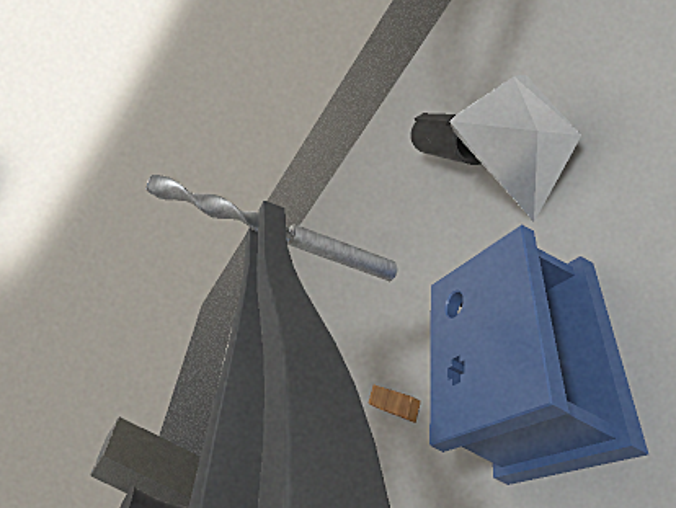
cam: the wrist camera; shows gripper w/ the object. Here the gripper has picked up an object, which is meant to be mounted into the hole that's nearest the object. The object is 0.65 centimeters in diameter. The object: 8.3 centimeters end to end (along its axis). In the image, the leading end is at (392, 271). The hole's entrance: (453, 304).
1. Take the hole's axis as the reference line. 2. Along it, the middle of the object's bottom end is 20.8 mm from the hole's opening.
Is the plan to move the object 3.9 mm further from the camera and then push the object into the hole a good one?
Not yet. That move goes the wrong way. Swing the object's tail end 7° toward the top of the picture and 7° further from the camera, pivoting on its leading end. Move the object 3.9 mm nearer to the camera. Then slide it straight in.

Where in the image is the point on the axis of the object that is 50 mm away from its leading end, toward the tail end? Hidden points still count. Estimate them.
(252, 220)

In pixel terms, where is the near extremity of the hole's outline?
(460, 307)

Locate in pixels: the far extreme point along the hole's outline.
(447, 300)

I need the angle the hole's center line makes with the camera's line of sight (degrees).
59°

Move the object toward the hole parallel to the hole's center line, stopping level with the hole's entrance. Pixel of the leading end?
(447, 300)
